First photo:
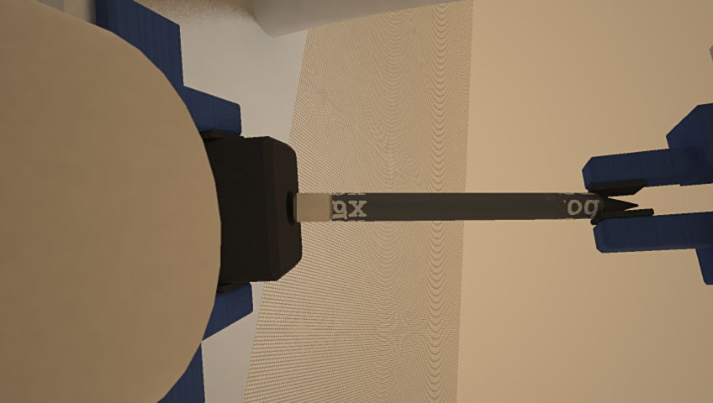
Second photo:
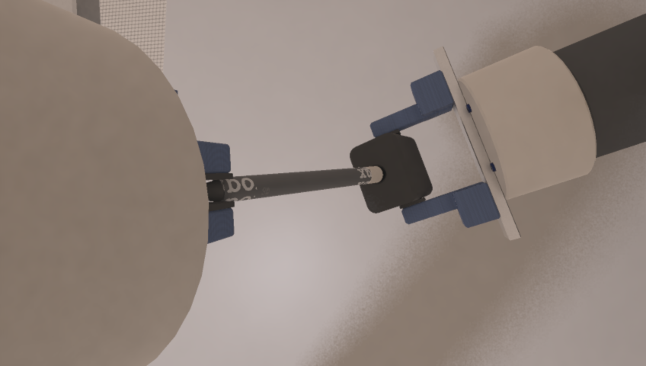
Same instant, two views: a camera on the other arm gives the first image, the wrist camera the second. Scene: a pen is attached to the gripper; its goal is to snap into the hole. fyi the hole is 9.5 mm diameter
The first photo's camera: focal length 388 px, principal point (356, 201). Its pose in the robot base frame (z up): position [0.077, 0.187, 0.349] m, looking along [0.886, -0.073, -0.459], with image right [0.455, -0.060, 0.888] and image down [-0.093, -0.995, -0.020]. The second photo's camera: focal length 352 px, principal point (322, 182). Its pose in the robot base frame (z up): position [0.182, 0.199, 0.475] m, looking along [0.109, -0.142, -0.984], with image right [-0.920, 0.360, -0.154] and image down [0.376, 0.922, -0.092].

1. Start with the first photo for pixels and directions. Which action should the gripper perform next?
Swing the pen's back end 3 degrees toward the top of the picture and 12 degrees to the near side, pivoting on its leading end. Then push it straight in.
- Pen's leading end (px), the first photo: (293, 207)
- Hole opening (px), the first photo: (291, 207)
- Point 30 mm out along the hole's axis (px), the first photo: (388, 202)
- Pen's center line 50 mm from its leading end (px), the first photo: (449, 206)
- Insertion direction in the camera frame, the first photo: [-0.99, 0.05, 0.10]
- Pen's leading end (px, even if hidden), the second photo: (376, 174)
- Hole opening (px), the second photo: (376, 174)
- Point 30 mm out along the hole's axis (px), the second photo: (355, 176)
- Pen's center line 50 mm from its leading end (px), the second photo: (316, 180)
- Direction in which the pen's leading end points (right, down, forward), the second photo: [0.66, -0.07, 0.74]
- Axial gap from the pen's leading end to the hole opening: 0.9 mm
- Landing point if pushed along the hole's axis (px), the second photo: (377, 174)
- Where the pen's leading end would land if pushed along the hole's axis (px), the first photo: (291, 207)
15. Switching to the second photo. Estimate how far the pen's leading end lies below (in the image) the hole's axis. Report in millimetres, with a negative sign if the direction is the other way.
0.0
